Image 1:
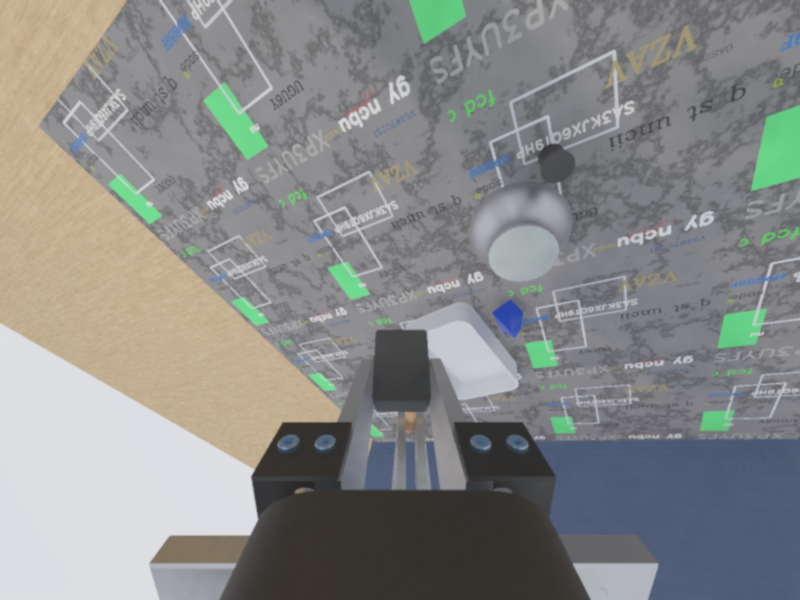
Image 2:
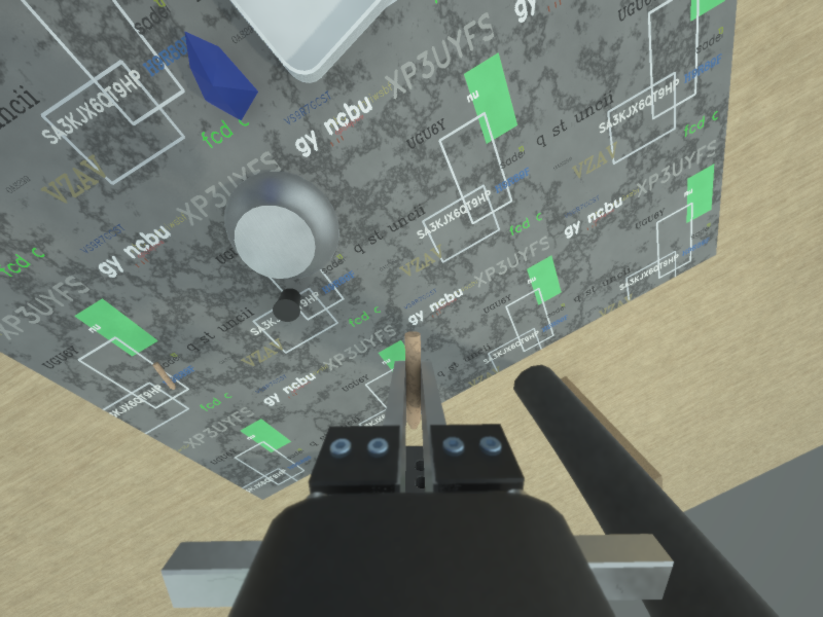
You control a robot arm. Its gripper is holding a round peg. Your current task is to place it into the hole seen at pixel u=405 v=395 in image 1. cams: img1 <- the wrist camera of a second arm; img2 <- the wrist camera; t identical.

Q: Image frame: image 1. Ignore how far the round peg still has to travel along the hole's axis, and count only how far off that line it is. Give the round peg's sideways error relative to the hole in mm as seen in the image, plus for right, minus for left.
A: +3.4 mm
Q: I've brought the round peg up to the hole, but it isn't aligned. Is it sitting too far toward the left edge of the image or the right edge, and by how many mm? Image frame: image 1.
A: The right edge, 3.4 mm
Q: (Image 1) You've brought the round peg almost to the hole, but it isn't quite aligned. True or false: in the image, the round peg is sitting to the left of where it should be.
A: False
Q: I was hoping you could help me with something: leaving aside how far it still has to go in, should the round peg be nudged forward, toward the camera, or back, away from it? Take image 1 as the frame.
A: forward
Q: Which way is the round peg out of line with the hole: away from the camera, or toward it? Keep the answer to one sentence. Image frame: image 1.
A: It is out of line away from the camera.
